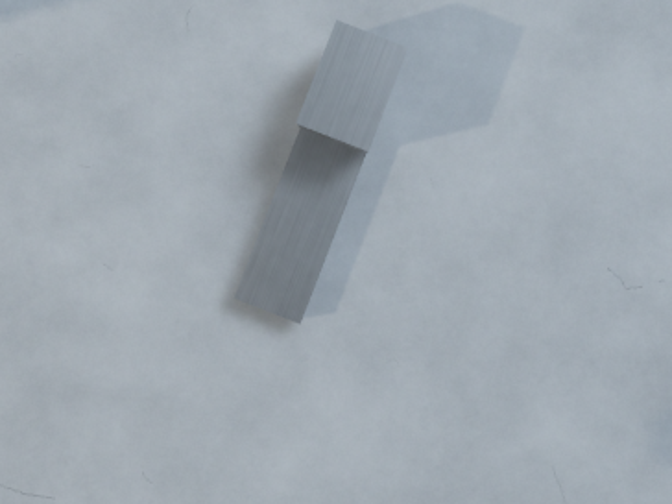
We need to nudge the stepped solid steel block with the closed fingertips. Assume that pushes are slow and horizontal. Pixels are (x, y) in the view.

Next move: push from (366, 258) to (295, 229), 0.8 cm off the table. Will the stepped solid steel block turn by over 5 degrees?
Yes
